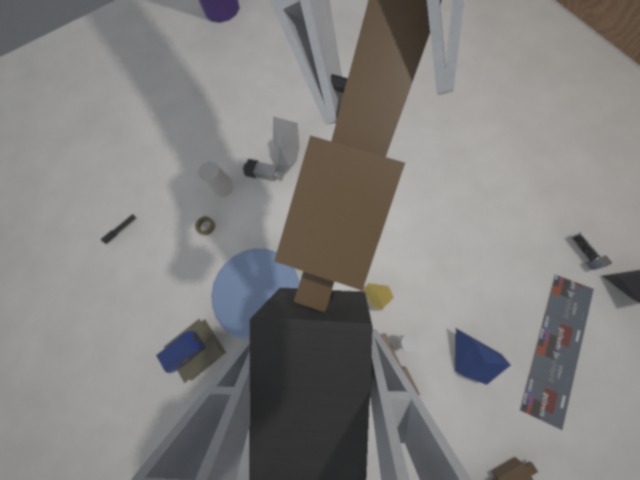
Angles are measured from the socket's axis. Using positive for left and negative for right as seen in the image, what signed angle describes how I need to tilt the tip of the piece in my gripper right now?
-15°
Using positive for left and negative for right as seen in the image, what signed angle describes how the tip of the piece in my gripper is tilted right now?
15°
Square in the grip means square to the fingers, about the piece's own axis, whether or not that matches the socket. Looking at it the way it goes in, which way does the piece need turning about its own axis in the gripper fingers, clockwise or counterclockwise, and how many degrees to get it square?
20° clockwise
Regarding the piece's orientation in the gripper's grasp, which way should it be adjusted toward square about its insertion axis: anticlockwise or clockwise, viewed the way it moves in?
Clockwise
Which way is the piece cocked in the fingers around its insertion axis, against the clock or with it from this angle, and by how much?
Against the clock, 20°
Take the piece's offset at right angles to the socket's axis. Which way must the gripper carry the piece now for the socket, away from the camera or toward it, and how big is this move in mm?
Away from the camera, 15.9 mm.
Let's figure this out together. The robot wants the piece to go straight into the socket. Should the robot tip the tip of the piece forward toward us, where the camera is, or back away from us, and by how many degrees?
Forward toward us, 3 degrees.
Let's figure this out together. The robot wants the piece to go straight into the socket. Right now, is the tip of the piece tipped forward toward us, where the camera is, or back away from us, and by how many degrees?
Back away from us, 3 degrees.
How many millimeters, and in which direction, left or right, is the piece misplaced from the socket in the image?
2.1 mm, left
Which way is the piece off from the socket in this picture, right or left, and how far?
Left, 2.1 mm
